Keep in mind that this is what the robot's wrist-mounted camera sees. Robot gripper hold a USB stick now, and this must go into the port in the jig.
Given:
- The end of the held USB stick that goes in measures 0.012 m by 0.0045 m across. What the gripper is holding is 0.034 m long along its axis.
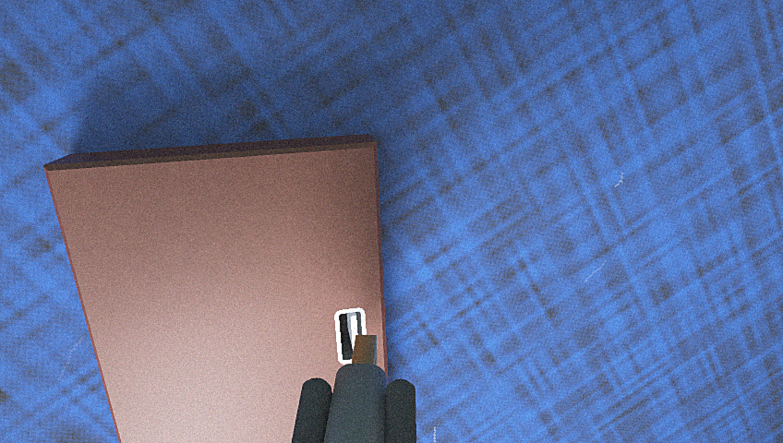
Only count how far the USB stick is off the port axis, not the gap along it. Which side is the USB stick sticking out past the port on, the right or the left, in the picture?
right

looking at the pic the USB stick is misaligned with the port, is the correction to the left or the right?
to the left

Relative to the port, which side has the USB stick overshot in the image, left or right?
Right

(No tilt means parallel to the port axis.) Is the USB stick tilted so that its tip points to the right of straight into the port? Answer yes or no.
yes

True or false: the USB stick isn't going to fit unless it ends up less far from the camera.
False

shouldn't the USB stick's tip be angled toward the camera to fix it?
no
